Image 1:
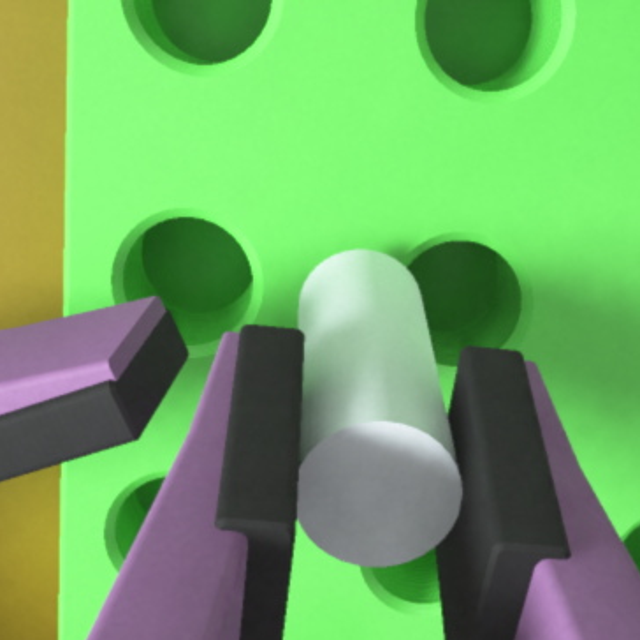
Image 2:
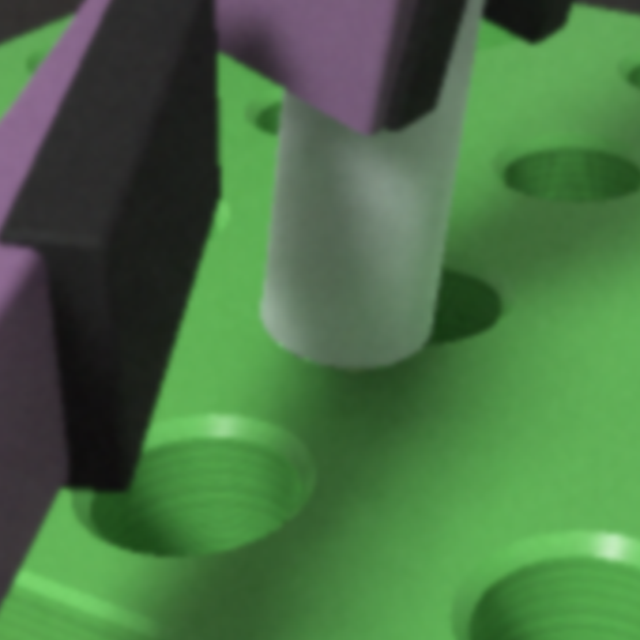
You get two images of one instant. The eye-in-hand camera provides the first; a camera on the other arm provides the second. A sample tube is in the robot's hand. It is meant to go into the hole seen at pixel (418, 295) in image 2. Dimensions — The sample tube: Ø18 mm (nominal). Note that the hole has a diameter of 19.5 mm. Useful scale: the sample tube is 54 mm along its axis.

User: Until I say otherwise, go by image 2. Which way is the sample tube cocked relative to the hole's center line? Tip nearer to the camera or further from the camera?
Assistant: Further
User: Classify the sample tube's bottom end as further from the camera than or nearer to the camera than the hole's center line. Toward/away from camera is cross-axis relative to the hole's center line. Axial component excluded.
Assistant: Nearer
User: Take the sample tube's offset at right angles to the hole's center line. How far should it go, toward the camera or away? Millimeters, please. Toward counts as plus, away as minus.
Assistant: -12.9 mm
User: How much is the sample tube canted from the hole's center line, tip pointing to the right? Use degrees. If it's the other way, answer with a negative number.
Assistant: -7.9
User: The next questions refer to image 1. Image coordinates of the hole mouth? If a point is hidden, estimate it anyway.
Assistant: [459, 306]
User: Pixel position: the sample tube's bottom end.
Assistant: [359, 305]
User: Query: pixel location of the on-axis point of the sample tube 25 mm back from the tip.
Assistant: [366, 379]
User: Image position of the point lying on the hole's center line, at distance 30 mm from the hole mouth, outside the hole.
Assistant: [490, 359]
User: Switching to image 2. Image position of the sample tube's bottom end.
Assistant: [346, 324]
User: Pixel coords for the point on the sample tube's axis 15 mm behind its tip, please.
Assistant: [361, 204]
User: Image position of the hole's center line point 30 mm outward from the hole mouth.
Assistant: [415, 52]
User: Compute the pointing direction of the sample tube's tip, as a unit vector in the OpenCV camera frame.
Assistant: [-0.18, 0.87, 0.46]
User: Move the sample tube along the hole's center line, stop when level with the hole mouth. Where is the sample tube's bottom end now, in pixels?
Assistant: [347, 356]
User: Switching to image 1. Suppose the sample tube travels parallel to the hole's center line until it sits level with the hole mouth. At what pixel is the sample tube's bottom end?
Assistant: [358, 299]
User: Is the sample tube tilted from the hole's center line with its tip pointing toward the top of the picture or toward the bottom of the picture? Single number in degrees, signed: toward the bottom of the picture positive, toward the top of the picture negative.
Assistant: -9.4
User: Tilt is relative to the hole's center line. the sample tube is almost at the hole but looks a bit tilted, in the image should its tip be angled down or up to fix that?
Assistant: its tip should be angled down.
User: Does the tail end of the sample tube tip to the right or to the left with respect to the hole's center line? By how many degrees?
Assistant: 0.8° left
